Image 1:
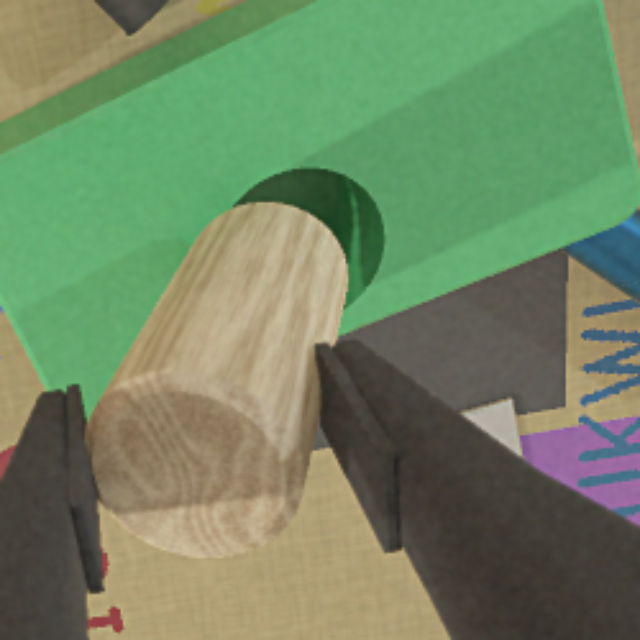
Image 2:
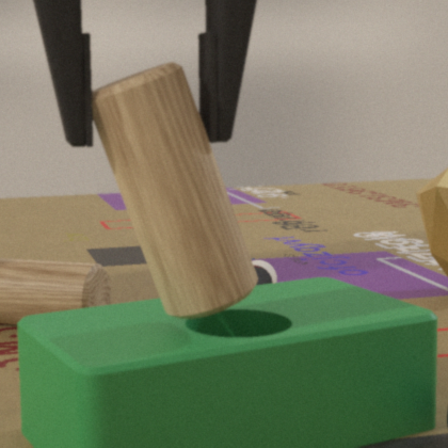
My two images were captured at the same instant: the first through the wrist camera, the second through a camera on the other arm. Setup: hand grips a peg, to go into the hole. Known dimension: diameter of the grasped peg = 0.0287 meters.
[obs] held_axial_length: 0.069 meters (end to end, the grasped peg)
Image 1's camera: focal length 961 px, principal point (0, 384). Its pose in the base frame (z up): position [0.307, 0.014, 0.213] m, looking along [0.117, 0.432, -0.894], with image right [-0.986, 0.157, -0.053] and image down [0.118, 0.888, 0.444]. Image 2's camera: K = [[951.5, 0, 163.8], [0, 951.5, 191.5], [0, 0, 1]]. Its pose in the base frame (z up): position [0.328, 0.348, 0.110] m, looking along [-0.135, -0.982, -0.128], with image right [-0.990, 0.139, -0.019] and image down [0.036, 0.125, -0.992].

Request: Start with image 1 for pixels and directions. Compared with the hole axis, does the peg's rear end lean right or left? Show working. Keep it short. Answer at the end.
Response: Tip at (266, 273)
50 mm back along its center line: (214, 404)
If it were straight, that would be at (336, 397)
The difference has a component of 115.9 px left
At about 7.18 px/mm, that's 115.9 / 7.18 = 16.1 mm
Its rear end leans asin(16.1 / 50) = 19° that way, so its tip points right
So: Left
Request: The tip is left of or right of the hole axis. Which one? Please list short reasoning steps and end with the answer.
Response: Tip at (266, 273), hole at (299, 250)
Gap along the axis ≈ 7.5 mm
Pushed straight in, it lands at (258, 260)
Its miss has a component of 38.7 px left
Scale that way ≈ 5.29 px/mm
Offset = 38.7 / 5.29 = 7.3 mm
So: Left
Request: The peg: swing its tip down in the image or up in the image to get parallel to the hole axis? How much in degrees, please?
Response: Down, 3°
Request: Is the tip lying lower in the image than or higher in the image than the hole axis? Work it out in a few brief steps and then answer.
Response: Tip at (266, 273), hole at (299, 250)
Gap along the axis ≈ 7.5 mm
Pushed straight in, it lands at (258, 260)
Its miss has a component of 10.8 px down in the image
Scale that way ≈ 5.03 px/mm
Offset = 10.8 / 5.03 = 2.1 mm
So: Lower
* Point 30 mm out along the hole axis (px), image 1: (340, 309)
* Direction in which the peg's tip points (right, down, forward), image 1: [0.37, -0.47, 0.80]
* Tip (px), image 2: (213, 299)
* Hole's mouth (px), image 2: (238, 322)
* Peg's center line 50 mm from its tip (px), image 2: (154, 140)
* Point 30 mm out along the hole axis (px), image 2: (237, 222)
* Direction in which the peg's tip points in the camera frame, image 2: [0.34, 0.92, 0.17]
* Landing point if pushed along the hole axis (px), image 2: (213, 325)
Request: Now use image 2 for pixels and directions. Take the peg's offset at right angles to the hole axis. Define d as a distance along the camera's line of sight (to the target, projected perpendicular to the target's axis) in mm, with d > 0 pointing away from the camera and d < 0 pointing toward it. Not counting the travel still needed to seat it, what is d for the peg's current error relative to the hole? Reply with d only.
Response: -2.5
